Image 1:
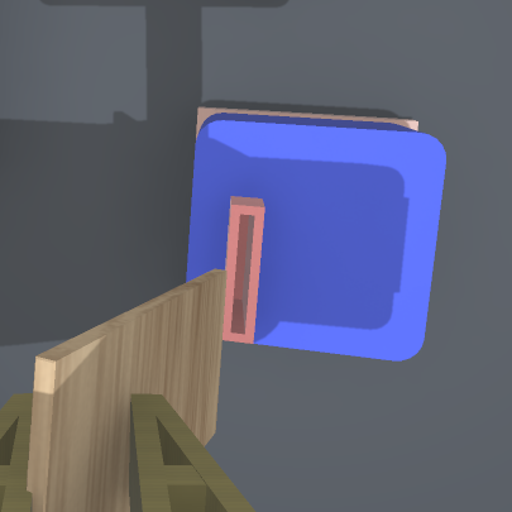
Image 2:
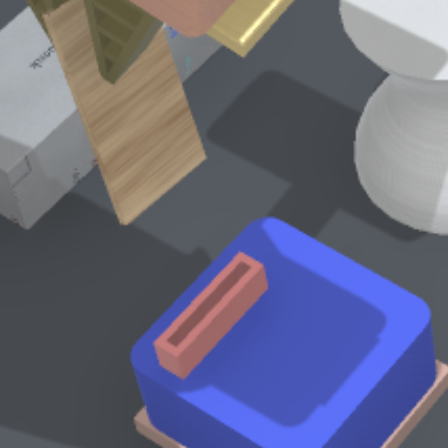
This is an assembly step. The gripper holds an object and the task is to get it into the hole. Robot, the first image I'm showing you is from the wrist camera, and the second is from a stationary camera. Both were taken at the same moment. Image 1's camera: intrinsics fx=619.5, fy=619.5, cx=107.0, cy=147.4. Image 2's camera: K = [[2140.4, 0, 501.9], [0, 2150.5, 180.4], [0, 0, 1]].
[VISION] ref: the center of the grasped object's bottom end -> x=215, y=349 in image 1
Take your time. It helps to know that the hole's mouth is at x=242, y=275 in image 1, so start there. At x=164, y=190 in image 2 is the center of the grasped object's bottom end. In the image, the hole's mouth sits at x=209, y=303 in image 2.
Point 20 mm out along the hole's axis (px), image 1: x=245, y=300
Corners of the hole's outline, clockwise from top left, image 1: x=240, y=214, x=254, y=215, x=245, y=334, x=230, y=332
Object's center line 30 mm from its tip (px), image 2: x=132, y=102
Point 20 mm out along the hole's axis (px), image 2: x=199, y=263
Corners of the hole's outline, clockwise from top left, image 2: x=241, y=260, x=251, y=266, x=176, y=347, x=165, y=340
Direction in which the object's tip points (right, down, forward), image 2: [0.20, 0.80, 0.56]
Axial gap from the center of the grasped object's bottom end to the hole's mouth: 49 mm
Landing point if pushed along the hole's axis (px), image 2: x=190, y=293
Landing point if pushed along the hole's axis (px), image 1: x=217, y=273
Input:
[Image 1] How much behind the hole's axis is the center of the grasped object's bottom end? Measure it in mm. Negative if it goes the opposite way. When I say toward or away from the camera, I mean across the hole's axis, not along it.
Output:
0
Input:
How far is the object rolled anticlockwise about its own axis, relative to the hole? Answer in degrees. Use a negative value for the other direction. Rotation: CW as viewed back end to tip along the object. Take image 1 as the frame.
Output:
+1
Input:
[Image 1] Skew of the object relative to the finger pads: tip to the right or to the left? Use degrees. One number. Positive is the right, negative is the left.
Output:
+28
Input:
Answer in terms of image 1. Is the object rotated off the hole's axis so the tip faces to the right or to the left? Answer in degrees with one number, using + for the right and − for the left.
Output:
+16
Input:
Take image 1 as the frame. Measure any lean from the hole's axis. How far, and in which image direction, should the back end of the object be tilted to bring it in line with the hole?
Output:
16° to the right
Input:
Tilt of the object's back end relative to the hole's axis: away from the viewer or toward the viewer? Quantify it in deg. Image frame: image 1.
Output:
Toward, 10°
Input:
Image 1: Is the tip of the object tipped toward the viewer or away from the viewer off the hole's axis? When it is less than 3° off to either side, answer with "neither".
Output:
Away
